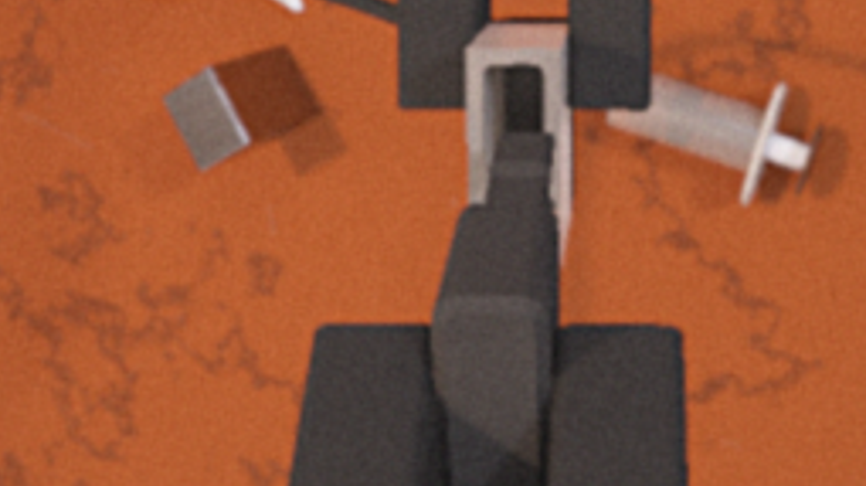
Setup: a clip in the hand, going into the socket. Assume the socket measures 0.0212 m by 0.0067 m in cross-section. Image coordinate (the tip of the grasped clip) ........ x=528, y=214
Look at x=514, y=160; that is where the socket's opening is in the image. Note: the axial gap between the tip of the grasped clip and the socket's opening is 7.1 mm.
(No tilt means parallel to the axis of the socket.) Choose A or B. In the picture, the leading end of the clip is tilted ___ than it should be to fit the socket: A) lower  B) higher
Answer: B
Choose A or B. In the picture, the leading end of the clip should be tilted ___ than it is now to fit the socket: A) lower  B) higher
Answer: A
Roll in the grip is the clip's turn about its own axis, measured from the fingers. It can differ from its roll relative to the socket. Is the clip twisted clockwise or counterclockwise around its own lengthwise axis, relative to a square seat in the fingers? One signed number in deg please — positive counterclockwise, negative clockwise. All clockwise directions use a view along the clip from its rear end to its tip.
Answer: 0
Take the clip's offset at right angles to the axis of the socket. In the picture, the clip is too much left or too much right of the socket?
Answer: Too much right
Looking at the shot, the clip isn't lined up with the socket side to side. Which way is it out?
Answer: Right
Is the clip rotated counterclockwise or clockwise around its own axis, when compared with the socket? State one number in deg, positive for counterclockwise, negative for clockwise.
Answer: 0
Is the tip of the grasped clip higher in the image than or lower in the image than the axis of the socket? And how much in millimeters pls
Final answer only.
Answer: 4 mm lower
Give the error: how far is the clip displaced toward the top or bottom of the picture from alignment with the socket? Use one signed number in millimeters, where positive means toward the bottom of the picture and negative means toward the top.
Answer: +4 mm
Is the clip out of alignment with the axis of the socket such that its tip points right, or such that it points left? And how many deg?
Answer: 1° left
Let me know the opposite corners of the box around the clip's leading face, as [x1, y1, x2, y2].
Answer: [498, 132, 556, 293]
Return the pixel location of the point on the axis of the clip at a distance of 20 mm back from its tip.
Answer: x=515, y=298
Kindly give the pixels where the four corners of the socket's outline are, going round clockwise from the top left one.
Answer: x=481, y=63, x=544, y=63, x=545, y=254, x=484, y=253
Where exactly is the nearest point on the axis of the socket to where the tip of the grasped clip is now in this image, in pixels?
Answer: x=508, y=174
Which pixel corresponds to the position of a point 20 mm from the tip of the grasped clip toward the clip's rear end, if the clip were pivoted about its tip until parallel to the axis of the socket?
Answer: x=512, y=267
